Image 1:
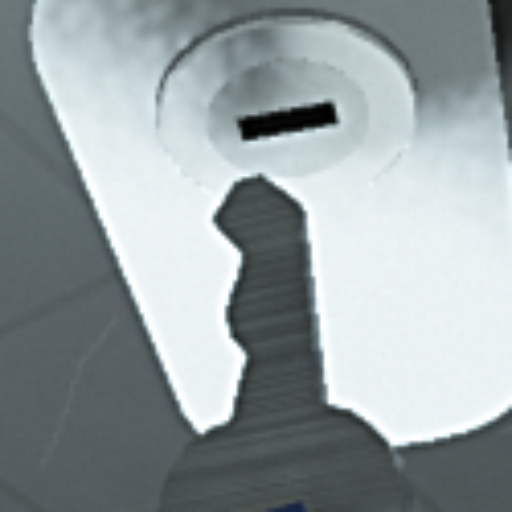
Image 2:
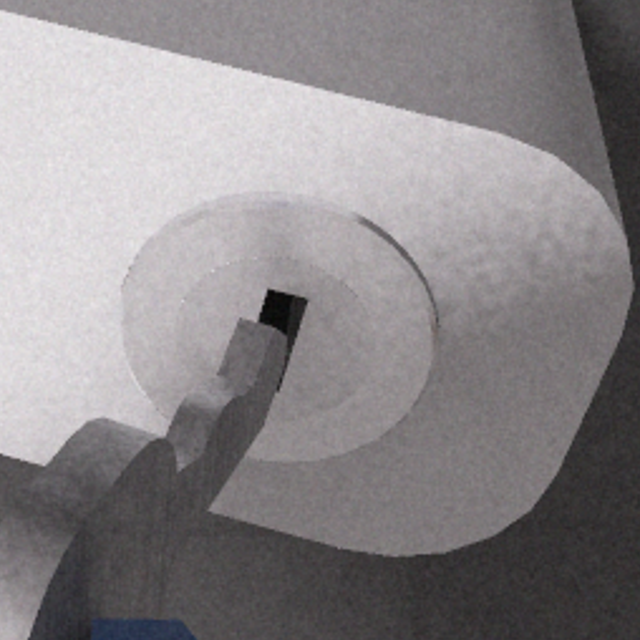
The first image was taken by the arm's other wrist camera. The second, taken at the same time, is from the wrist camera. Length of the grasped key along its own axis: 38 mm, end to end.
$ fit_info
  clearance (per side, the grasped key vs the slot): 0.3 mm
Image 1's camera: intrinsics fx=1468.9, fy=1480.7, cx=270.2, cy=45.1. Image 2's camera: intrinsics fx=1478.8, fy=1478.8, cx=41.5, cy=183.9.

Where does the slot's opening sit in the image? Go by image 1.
(287, 121)

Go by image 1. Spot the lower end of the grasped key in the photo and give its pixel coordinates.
(253, 183)

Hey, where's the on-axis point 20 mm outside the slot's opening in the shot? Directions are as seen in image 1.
(303, 311)

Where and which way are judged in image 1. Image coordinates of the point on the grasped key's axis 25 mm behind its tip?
(282, 490)

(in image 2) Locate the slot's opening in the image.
(273, 341)

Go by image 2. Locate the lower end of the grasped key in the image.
(268, 347)

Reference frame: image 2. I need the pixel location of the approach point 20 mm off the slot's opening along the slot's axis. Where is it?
(245, 539)

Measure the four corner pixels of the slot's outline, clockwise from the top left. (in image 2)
(267, 287), (309, 298), (278, 392), (239, 381)

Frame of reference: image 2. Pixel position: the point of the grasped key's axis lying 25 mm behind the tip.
(102, 579)

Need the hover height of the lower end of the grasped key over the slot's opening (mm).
5.6 mm

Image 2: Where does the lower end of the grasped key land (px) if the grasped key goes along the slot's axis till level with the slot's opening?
(275, 299)

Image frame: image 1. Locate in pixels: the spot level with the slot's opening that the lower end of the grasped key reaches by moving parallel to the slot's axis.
(250, 134)

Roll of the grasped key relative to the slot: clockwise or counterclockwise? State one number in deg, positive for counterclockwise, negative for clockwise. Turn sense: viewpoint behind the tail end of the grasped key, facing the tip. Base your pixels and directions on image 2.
9

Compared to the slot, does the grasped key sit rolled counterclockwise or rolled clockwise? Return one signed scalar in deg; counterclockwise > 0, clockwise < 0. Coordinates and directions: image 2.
9

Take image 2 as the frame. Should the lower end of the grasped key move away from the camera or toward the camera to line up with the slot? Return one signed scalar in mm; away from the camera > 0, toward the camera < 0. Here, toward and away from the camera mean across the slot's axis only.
3.4

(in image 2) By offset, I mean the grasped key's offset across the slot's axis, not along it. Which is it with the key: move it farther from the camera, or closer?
Move it farther from the camera, 3.4 mm.

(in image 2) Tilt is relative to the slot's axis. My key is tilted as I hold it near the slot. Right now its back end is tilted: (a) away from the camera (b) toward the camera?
b

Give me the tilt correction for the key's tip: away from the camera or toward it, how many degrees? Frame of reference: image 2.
Toward the camera, 3°

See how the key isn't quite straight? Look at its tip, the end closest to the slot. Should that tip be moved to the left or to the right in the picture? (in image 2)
Left
